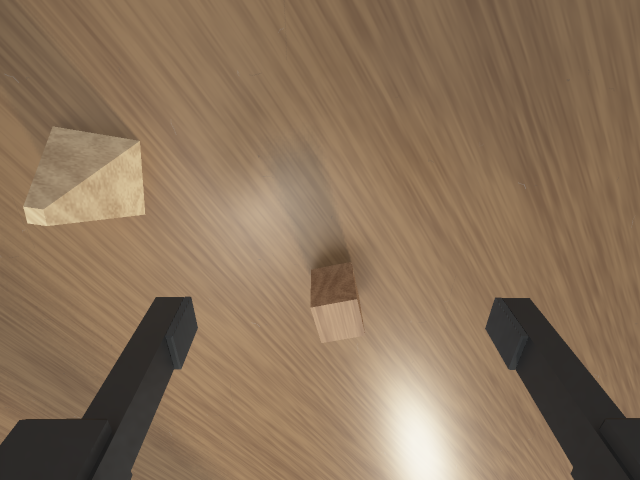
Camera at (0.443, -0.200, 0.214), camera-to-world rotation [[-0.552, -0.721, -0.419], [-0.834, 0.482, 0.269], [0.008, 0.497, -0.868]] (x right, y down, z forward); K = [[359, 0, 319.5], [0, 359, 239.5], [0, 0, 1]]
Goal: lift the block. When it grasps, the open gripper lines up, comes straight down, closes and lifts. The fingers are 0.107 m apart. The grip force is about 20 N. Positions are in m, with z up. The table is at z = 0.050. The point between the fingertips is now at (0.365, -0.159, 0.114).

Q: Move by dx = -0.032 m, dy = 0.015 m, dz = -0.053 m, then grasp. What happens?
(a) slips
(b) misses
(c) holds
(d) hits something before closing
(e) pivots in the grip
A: c

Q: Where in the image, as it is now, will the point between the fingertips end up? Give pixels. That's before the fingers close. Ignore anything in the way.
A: (344, 296)

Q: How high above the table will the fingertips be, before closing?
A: 0.011 m
